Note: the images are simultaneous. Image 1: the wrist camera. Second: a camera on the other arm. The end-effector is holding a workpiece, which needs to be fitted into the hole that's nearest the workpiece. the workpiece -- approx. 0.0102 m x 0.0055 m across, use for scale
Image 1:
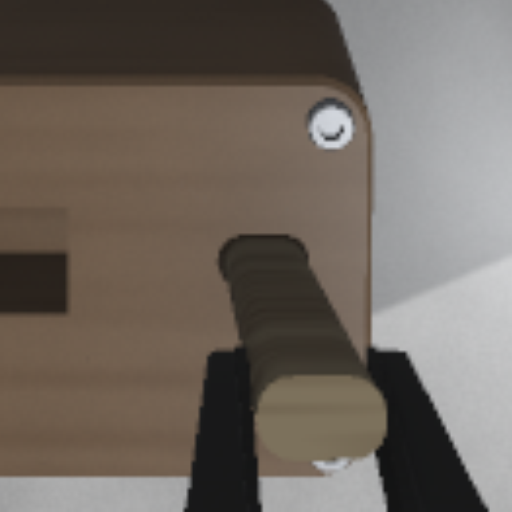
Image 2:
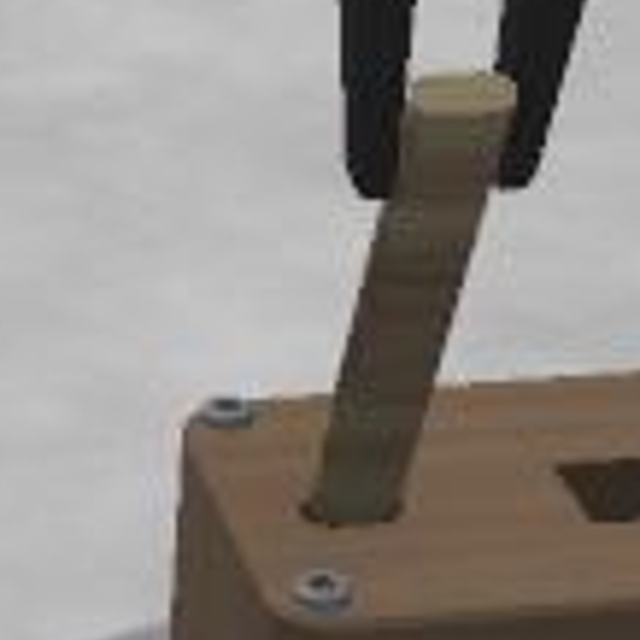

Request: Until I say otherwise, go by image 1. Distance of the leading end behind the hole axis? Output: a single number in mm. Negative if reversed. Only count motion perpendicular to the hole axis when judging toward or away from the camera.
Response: 0

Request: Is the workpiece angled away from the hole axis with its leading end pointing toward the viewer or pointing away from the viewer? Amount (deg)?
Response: 21° away

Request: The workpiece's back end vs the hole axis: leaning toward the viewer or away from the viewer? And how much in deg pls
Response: 21° toward

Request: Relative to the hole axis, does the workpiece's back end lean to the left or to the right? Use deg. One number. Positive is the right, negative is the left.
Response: 3

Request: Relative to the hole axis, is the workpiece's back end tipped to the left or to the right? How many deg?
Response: 3° right

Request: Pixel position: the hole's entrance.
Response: (263, 261)

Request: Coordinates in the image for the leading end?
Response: (264, 264)

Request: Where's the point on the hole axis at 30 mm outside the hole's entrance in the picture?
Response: (283, 440)

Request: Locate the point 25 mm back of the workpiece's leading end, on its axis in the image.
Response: (282, 310)

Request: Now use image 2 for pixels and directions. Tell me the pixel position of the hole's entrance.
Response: (351, 509)

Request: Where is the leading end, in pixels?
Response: (353, 502)

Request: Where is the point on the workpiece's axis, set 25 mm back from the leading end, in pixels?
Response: (394, 348)

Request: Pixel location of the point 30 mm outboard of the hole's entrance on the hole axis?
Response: (375, 260)

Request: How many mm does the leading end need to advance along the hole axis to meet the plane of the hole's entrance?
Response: 1 mm

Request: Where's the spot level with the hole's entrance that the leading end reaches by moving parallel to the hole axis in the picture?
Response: (352, 511)

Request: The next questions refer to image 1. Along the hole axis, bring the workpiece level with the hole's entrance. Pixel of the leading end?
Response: (264, 258)
